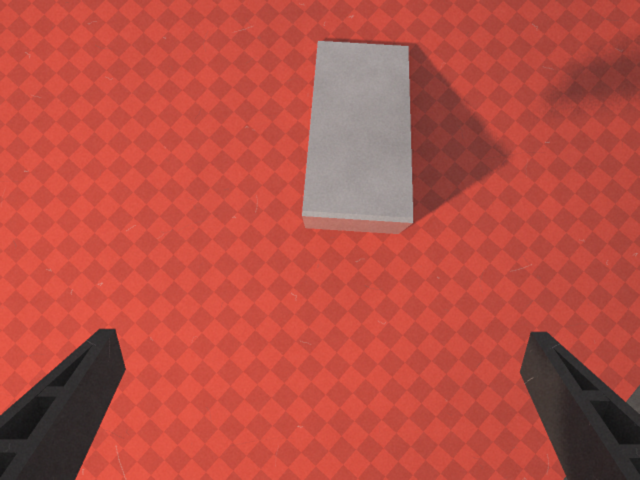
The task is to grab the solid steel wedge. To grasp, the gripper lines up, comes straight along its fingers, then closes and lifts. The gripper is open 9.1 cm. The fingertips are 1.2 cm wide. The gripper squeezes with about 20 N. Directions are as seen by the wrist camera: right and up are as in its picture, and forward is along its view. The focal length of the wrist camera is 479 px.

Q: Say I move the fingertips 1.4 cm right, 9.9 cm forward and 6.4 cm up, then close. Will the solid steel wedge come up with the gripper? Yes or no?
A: Yes

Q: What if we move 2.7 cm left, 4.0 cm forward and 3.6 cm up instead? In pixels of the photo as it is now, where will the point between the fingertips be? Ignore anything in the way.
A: [235, 203]

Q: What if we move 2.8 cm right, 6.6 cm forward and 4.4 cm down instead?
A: [398, 428]

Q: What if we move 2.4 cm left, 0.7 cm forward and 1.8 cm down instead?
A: [222, 418]
